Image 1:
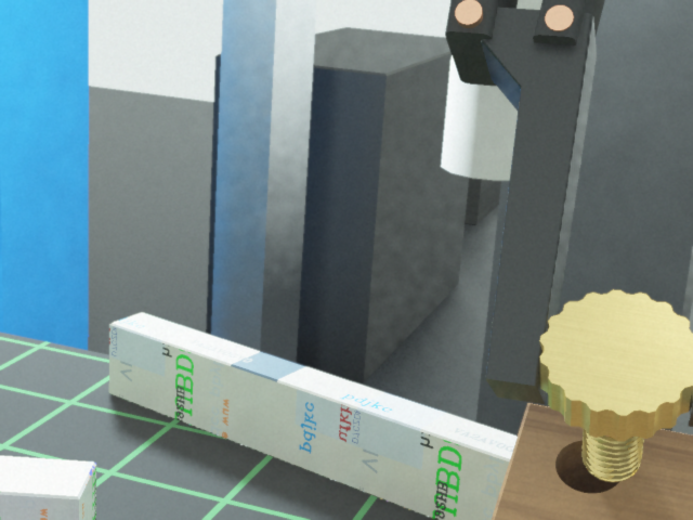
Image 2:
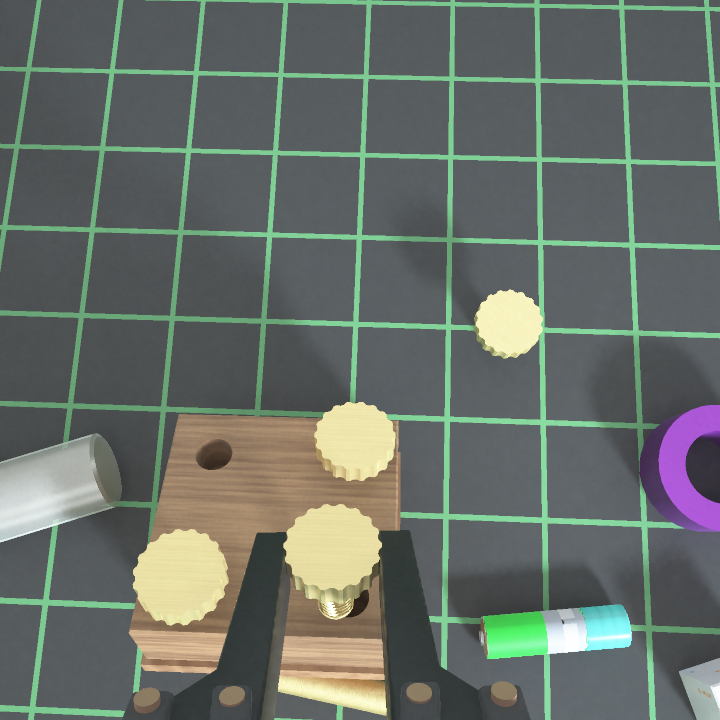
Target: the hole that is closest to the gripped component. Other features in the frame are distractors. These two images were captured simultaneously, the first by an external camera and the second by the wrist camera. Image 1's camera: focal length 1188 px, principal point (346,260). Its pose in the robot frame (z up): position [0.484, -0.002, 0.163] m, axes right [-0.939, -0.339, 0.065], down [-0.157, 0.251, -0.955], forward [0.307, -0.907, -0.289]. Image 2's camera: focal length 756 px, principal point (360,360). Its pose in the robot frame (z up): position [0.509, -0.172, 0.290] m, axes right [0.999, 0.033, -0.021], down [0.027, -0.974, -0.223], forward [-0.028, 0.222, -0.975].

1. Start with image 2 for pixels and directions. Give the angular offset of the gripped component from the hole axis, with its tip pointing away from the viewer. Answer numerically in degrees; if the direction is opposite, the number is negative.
-6
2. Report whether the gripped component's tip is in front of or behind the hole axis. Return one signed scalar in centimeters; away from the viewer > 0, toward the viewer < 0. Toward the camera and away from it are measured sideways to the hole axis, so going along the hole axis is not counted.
-0.17
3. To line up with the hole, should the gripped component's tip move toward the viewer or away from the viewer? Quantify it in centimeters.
away, 0.17 cm
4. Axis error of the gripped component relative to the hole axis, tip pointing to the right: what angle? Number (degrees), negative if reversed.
0
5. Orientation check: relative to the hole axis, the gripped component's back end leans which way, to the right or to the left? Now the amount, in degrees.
0 degrees
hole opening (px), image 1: (589,466)
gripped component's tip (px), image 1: (611,458)
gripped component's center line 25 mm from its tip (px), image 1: (618,368)
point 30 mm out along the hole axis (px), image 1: (598,341)
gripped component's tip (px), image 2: (335,603)
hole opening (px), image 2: (348,596)
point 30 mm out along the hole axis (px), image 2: (346,549)
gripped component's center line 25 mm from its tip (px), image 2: (333,554)
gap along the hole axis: 0.06 cm
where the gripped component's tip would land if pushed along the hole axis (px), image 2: (335,603)
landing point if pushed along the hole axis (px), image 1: (611,460)
